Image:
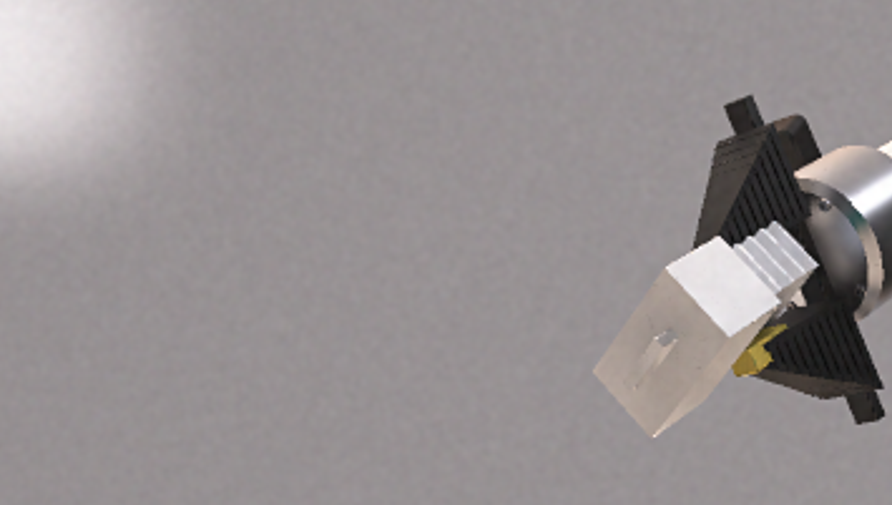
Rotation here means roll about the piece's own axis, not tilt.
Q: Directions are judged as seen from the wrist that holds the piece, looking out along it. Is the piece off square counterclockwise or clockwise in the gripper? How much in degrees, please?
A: 28° clockwise
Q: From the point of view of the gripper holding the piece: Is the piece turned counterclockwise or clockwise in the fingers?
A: Clockwise
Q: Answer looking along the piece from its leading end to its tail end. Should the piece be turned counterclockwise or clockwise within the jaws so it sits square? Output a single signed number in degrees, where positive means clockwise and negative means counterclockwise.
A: 28
